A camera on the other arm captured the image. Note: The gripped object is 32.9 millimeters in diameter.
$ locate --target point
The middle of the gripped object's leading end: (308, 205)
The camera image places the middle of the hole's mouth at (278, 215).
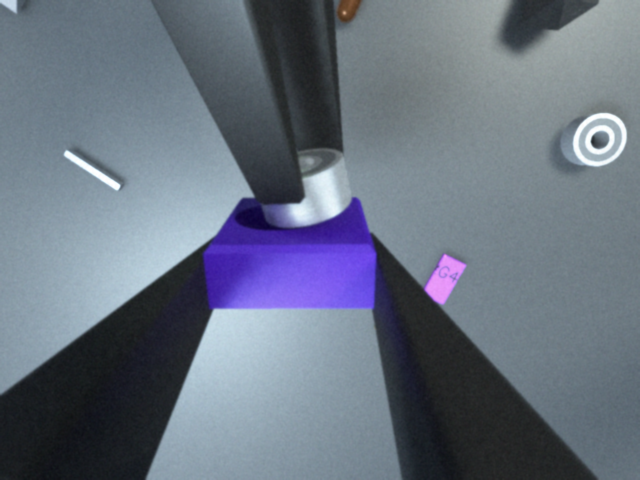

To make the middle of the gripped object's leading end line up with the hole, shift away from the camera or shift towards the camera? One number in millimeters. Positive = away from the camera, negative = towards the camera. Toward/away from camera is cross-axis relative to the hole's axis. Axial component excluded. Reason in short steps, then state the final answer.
Leading end at (308, 205), hole at (278, 215)
Gap along the axis ≈ 5.4 mm
Pushed straight in, it lands at (308, 219)
Its miss has a component of 4.7 px towards the camera
Scale that way ≈ 0.81 px/mm
Offset = 4.7 / 0.81 = 5.8 mm
Answer: 5.8
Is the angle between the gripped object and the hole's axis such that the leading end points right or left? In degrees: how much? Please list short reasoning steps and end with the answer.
Leading end at (308, 205)
10 mm back along its center line: (301, 181)
If it were straight, that would be at (307, 179)
The difference has a component of 6.2 px left
At about 2.75 px/mm, that's 6.2 / 2.75 = 2.3 mm
Its back end leans asin(2.3 / 10) = 13° that way, so its leading end points right
Answer: Right, 13 degrees
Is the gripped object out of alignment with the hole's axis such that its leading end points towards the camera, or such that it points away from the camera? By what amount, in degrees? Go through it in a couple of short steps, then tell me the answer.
If it were straight, the gripped object would be seen about 73° from end-on
It's seen about 67° from end-on
Its back end leans 73 - 67 = 6° towards the camera, so its leading end points away from the camera
Answer: Away, 6 degrees
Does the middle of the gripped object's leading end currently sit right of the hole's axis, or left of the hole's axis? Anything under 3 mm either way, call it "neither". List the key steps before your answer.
Leading end at (308, 205), hole at (278, 215)
Gap along the axis ≈ 5.4 mm
Pushed straight in, it lands at (308, 219)
Its miss has a component of 29.7 px right
Scale that way ≈ 2.61 px/mm
Offset = 29.7 / 2.61 = 11.4 mm
Answer: Right
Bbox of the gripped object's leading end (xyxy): [265, 187, 351, 227]
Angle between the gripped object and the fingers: 0 degrees
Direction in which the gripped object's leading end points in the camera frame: [0.22, 0.86, 0.47]
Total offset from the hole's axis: 12.7 mm
